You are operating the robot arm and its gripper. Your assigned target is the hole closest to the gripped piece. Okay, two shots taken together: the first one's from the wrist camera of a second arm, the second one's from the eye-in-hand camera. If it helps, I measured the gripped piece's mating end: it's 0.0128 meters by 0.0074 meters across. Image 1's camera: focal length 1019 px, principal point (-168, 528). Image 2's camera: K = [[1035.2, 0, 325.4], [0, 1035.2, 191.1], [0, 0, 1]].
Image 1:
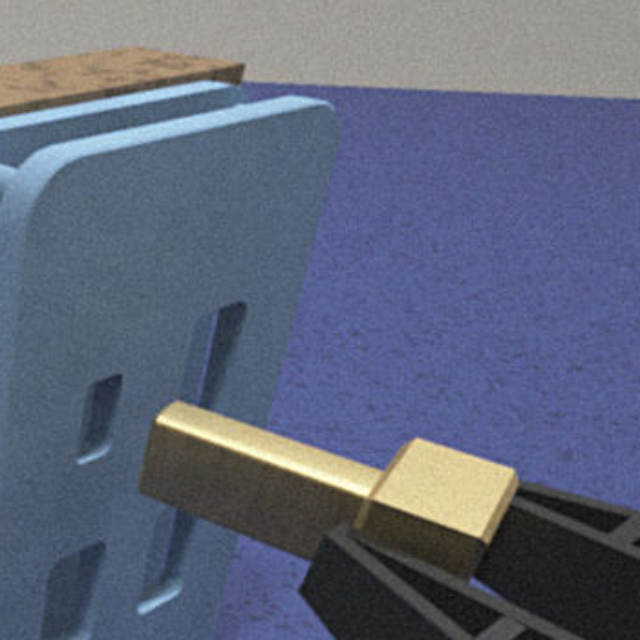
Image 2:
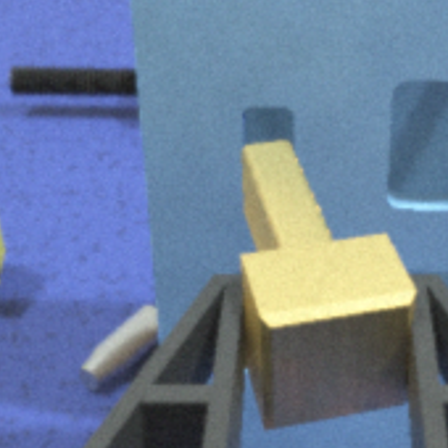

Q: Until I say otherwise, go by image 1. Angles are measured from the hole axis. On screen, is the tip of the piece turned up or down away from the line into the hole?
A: down
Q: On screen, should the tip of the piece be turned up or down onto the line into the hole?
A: up
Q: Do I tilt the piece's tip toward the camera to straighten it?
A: No.
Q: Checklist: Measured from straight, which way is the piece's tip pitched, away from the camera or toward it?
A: The tip is pitched 14° toward the camera.
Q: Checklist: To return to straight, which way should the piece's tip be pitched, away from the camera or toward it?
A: The tip should be pitched 14° away from the camera.
